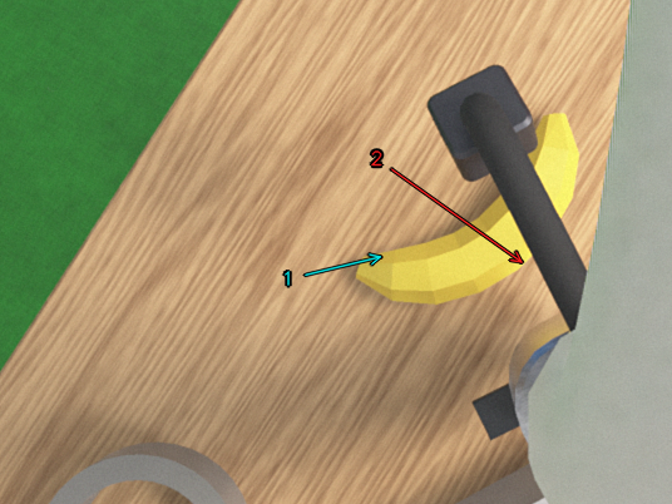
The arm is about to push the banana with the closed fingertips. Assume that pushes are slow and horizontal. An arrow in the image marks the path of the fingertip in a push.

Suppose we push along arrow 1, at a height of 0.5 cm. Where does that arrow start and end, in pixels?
From [305, 275] to [380, 257]

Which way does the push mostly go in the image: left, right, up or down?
right

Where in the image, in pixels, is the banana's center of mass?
[488, 231]

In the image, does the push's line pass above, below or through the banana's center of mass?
Through it

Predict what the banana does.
It slides along with almost no turn.
